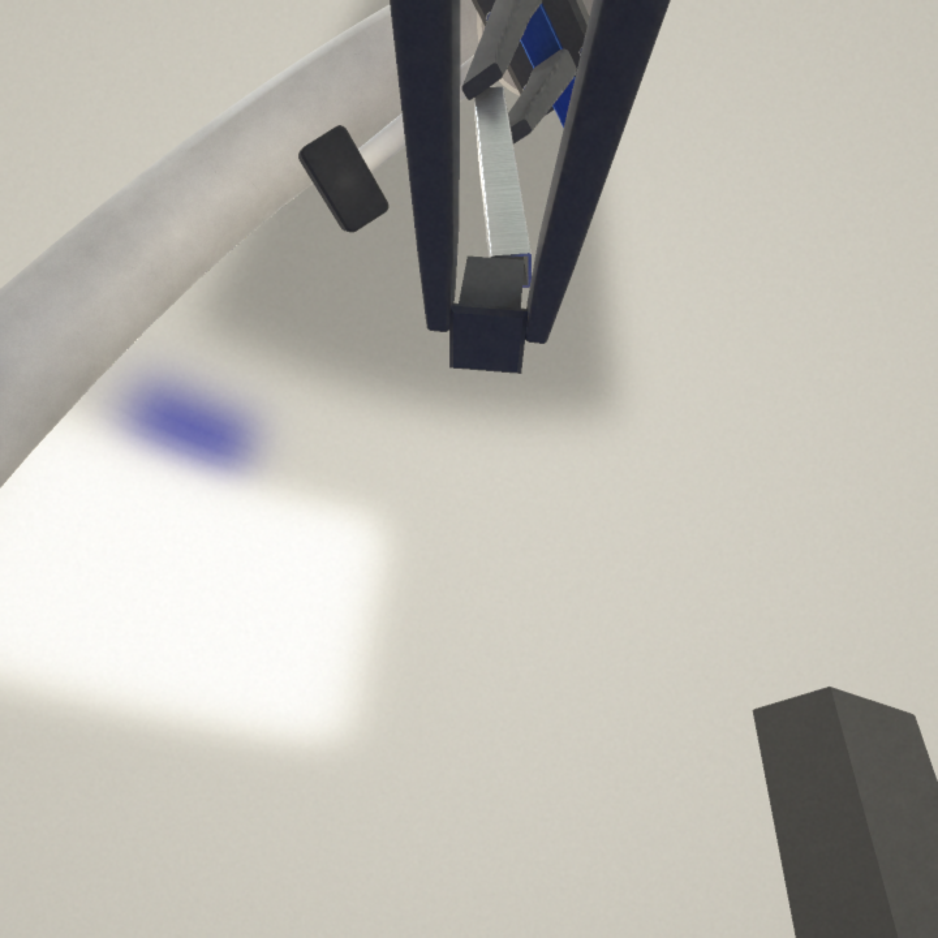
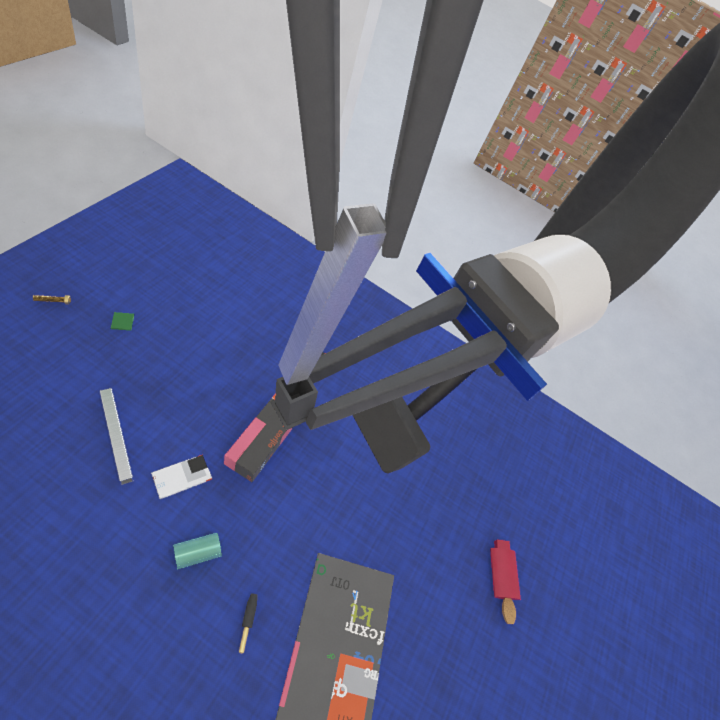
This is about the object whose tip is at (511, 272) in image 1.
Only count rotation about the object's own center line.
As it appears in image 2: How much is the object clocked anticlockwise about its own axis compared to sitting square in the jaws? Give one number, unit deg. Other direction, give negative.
30
